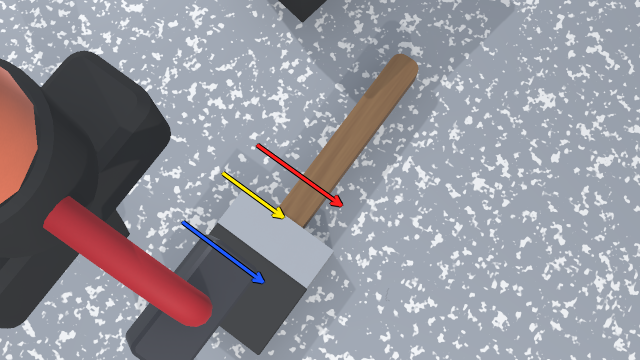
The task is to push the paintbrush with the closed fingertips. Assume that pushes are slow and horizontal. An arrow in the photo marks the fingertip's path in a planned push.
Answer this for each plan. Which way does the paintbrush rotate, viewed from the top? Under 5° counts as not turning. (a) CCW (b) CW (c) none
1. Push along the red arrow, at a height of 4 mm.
b
